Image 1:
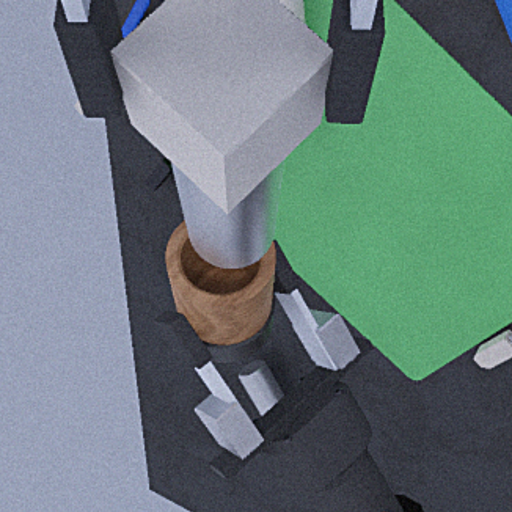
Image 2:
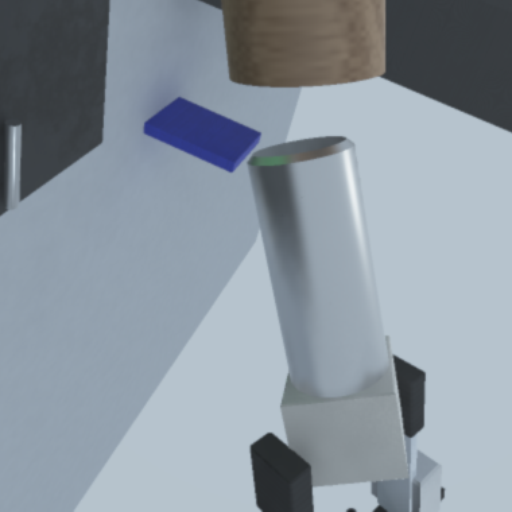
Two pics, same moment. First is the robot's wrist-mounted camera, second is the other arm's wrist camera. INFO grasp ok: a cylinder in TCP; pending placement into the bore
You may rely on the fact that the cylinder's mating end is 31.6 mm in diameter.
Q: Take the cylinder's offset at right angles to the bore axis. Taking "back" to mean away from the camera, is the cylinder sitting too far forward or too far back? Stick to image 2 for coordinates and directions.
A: too far forward
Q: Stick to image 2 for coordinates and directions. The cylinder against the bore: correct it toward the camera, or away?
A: away
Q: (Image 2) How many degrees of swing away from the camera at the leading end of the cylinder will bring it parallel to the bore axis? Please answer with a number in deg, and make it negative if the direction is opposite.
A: -8
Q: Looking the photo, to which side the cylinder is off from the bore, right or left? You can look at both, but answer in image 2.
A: Left
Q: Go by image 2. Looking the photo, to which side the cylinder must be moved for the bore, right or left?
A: Right
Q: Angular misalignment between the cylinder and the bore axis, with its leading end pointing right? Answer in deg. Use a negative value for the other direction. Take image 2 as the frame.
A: -7
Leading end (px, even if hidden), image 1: [231, 228]
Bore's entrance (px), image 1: [220, 255]
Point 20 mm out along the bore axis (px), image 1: [218, 228]
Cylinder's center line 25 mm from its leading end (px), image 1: [230, 200]
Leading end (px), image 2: [299, 145]
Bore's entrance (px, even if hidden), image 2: [307, 73]
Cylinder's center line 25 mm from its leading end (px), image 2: [314, 227]
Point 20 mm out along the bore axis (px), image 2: [311, 141]
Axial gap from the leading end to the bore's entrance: 20.2 mm
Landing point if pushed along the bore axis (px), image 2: [295, 75]
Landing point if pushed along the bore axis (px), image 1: [232, 256]
